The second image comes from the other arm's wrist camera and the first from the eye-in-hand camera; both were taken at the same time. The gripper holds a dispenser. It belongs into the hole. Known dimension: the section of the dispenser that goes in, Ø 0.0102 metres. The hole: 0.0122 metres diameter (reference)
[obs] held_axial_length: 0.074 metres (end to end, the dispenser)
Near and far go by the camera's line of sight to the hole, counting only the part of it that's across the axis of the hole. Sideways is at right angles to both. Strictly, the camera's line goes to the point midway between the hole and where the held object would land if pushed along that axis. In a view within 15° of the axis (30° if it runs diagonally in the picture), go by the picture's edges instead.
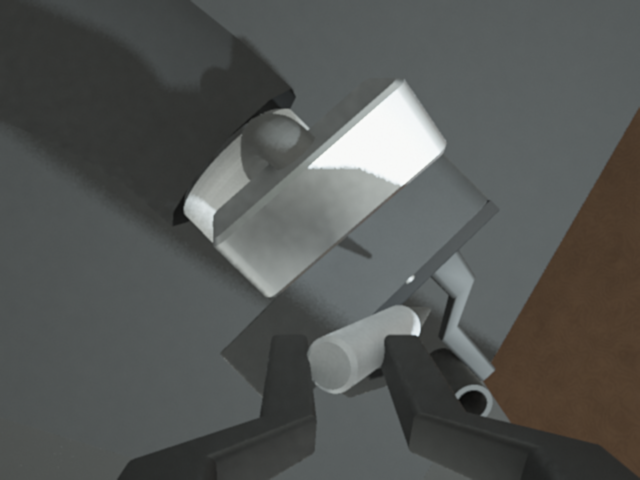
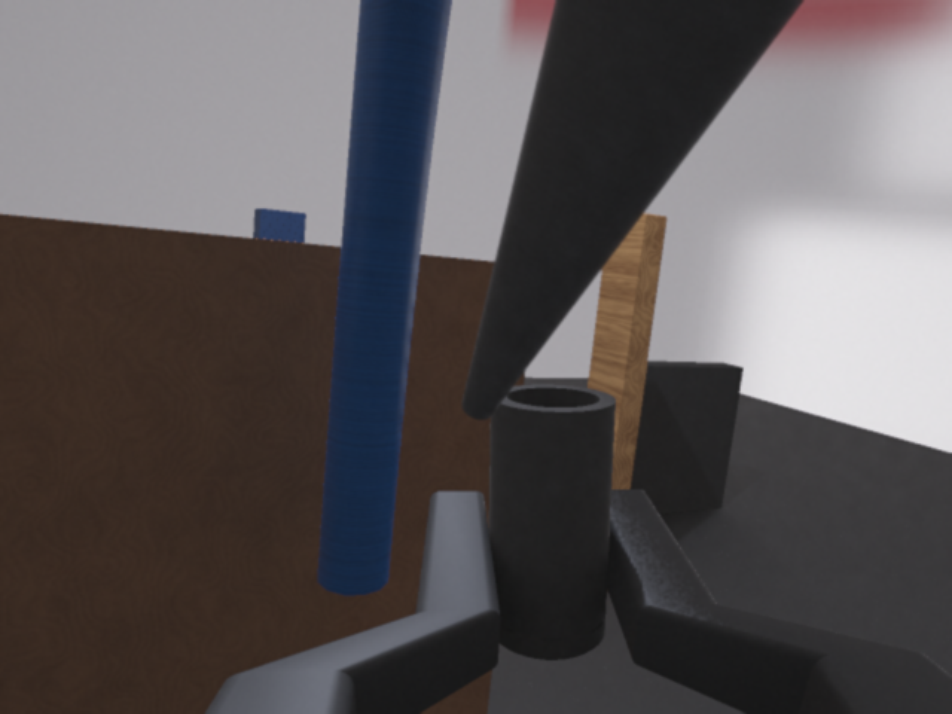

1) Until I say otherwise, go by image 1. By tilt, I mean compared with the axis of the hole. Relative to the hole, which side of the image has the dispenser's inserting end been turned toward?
Right
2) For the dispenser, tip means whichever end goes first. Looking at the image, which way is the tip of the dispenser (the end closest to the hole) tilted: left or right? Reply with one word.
right
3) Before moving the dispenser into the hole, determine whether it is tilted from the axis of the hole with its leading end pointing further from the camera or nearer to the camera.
further
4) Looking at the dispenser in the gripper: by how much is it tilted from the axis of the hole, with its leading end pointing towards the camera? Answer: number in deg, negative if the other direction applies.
-30
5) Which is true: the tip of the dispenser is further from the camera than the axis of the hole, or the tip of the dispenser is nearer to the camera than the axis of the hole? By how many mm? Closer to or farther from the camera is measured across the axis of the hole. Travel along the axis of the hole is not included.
nearer, 46.9 mm
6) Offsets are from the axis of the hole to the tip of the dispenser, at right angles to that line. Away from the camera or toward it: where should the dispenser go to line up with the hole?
Away from it
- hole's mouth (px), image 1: x=471, y=404
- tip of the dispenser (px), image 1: x=427, y=310
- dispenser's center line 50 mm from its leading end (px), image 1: x=373, y=340
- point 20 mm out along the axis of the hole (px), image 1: x=496, y=436
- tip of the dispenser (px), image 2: x=477, y=408
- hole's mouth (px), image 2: x=552, y=397
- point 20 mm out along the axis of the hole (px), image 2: x=557, y=242
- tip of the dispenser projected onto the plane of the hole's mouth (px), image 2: x=475, y=550
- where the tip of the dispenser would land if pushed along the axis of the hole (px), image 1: x=418, y=300
